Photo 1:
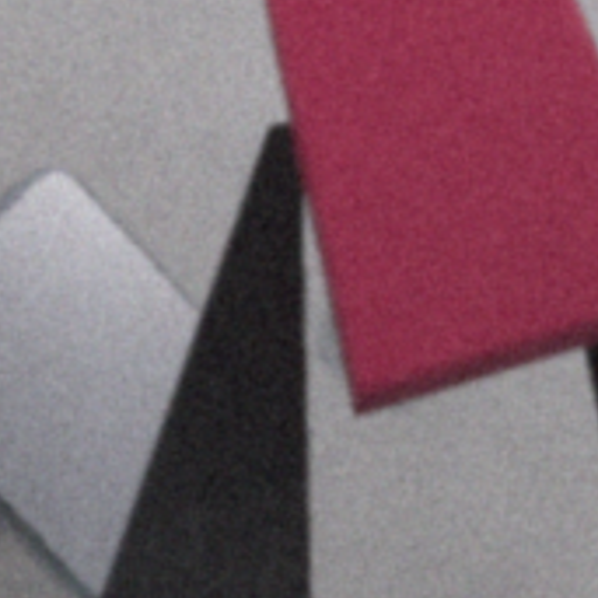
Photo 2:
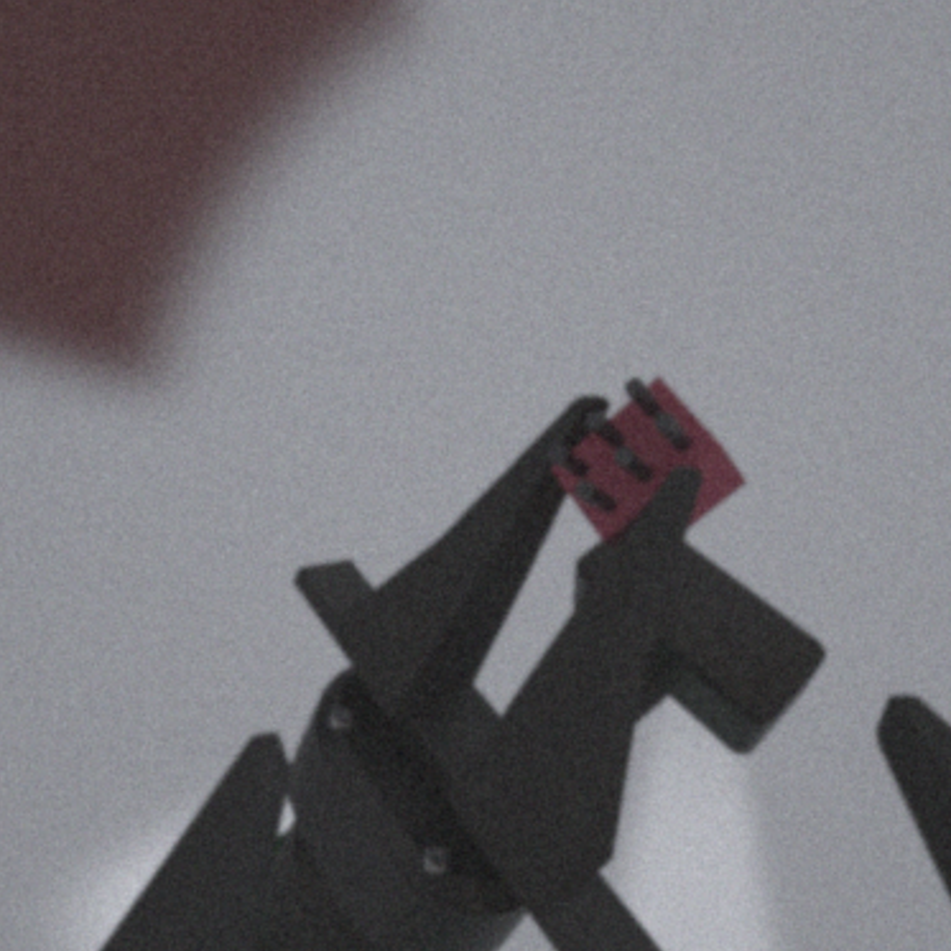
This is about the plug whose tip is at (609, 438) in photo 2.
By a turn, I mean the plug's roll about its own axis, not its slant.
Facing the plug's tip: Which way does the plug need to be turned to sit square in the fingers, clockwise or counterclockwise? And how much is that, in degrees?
counterclockwise, 11°
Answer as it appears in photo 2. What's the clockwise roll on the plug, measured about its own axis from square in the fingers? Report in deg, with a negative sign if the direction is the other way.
11
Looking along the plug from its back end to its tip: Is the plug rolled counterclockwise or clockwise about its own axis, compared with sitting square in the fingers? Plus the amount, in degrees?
counterclockwise, 11°
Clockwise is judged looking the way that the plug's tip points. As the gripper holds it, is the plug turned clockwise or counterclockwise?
counterclockwise
